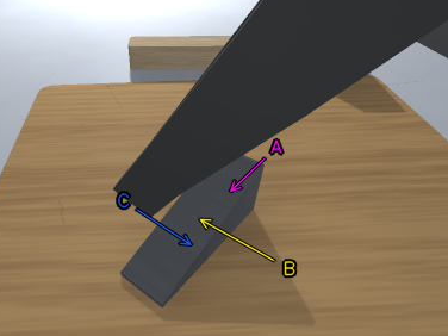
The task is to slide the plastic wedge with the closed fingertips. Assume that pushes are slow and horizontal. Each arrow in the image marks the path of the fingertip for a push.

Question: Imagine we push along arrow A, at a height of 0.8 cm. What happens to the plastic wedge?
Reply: It slides along with almost no turn.
